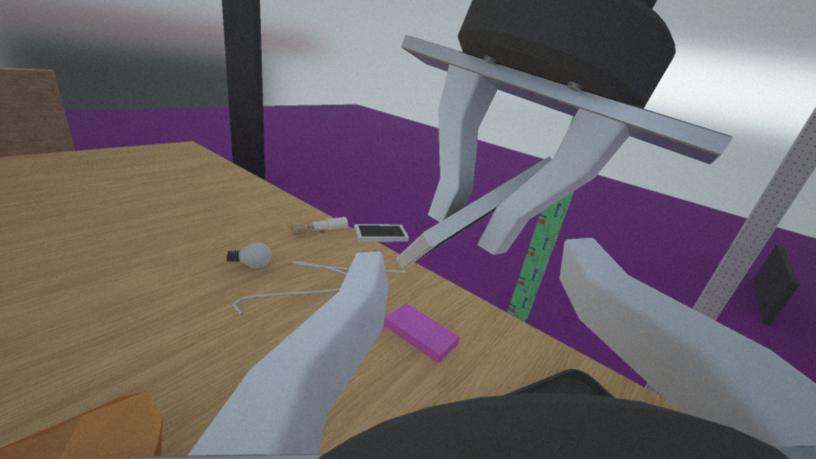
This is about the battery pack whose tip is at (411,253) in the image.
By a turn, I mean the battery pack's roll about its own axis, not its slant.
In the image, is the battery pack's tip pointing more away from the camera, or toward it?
toward
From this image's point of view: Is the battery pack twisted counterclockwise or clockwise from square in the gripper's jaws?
clockwise
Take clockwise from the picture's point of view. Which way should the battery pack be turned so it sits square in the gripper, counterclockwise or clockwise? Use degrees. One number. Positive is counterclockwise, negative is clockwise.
30
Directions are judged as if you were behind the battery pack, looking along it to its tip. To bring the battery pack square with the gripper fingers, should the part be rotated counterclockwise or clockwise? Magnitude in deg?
clockwise, 30°
